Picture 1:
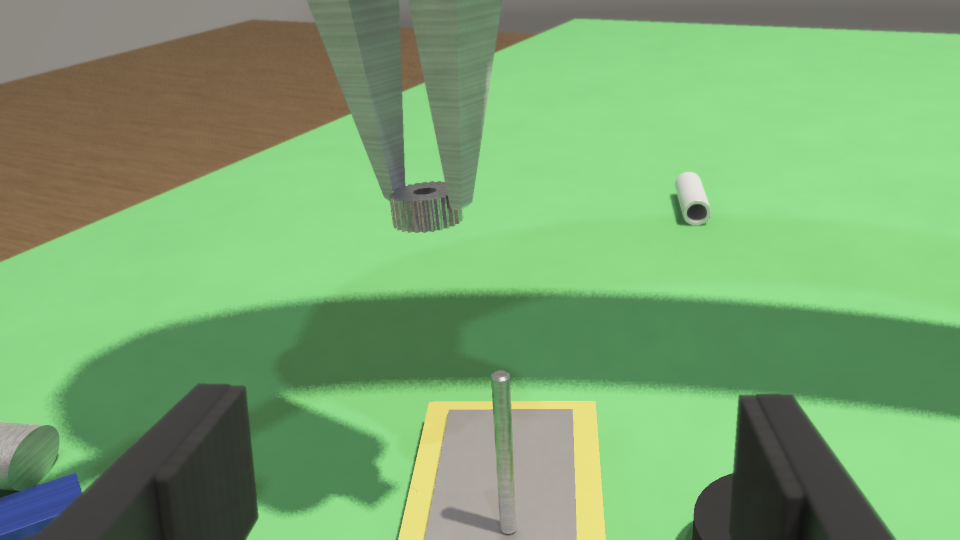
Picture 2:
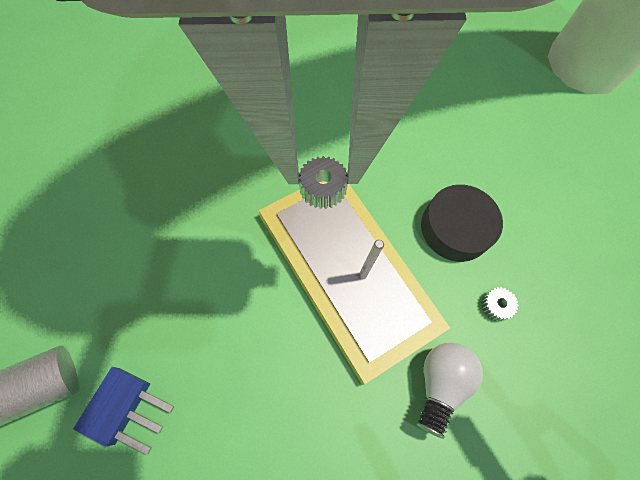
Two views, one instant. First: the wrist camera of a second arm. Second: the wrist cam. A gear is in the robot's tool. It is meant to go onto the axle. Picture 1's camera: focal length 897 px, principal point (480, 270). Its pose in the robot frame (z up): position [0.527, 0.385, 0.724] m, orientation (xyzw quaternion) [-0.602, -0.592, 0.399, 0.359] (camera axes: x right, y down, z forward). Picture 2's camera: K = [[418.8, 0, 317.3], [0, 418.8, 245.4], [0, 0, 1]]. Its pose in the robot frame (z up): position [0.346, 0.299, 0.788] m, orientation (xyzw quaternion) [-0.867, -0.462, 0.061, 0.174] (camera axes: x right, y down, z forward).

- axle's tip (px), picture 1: (500, 374)
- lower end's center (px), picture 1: (428, 221)
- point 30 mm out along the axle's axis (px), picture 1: (495, 280)
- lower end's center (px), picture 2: (323, 188)
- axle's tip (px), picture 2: (379, 243)
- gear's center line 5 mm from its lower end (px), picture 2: (323, 182)
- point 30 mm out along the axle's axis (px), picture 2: (391, 220)
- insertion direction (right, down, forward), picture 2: [-0.05, 0.36, 0.93]
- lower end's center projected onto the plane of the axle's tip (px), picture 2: (318, 222)
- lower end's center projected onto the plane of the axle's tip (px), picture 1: (437, 330)
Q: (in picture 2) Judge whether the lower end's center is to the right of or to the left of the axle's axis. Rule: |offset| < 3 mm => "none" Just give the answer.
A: left
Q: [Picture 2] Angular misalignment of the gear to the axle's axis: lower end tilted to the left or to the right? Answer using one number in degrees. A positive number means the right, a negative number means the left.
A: 5
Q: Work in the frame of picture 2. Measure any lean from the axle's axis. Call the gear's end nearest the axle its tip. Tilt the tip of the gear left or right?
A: Left
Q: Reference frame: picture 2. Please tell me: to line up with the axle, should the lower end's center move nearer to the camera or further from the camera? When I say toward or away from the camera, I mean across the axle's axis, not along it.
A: nearer
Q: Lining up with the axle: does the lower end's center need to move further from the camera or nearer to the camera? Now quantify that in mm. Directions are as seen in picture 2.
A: 1 mm nearer
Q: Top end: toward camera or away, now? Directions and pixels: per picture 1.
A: away
